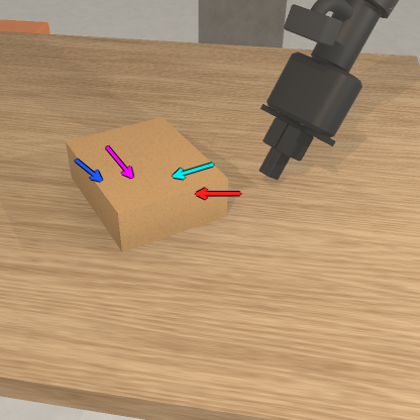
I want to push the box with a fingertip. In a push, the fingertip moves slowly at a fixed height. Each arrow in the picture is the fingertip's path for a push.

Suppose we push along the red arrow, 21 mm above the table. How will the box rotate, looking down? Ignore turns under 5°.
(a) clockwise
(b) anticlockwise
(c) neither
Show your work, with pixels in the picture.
The push goes from (239, 193) to (197, 193).
In the picture, it goes mostly left.
The center of mass is at (144, 178).
The push's line passes below the center of mass.
Pushing left, below the center of mass, turns it clockwise.
Answer: a
